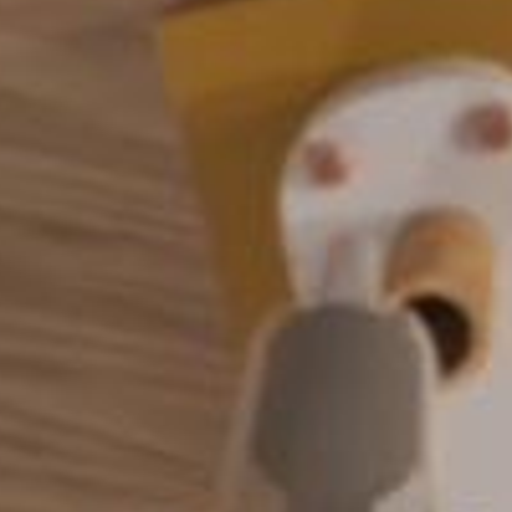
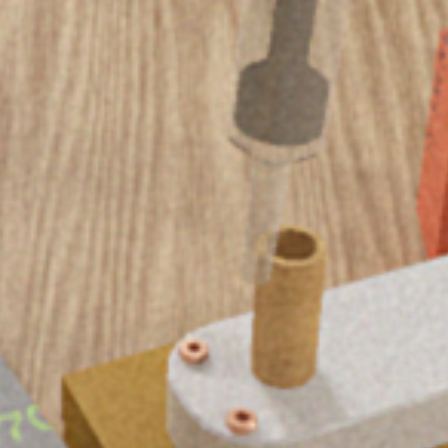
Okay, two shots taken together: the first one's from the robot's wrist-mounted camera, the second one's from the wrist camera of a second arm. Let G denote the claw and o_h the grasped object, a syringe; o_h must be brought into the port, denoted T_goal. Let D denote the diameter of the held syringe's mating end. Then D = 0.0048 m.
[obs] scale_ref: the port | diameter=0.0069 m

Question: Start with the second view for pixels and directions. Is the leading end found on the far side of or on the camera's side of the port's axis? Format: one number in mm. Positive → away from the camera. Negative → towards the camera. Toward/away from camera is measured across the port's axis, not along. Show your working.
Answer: The second view: leading end at [254, 276], port at [292, 245]
The first view: leading end at [351, 252], port at [429, 336]
Let g be the gap along the axis, d the offset away from the second view's camera, and s the offset to the right in the second view
s ≈ -4.7 mm
In the second view it looks -4.4 mm out along the axis: 0.79 g + 0.62 d + 0.01 s = -4.4
In the first view it looks -6.9 mm across the axis (right is positive): 0.99 d - 0.13 s = -6.9
Solving: g = 0.4 mm, d = -7.6 mm
Answer: -7.6
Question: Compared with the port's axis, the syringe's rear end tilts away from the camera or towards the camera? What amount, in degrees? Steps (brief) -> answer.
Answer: If it were straight, the syringe would be seen about 51° from end-on
It's seen about 56° from end-on
Its rear end leans 56 - 51 = 5° away from the camera, so its leading end points towards the camera
Answer: 5° away
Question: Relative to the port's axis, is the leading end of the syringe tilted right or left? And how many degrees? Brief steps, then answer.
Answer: Leading end at [254, 276]
30 mm back along its center line: [285, 73]
If it were straight, that would be at [266, 82]
The difference has a component of 17.7 px right
At about 8.26 px/mm, that's 17.7 / 8.26 = 2.1 mm
Its rear end leans asin(2.1 / 30) = 4° that way, so its leading end points left
Answer: 4° left
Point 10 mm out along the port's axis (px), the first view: [422, 381]
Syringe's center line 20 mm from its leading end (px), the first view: [342, 363]
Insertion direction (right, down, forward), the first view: [0.06, -0.14, 0.99]
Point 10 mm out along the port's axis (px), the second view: [297, 184]
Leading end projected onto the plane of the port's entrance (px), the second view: [254, 278]
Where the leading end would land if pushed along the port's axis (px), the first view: [352, 251]
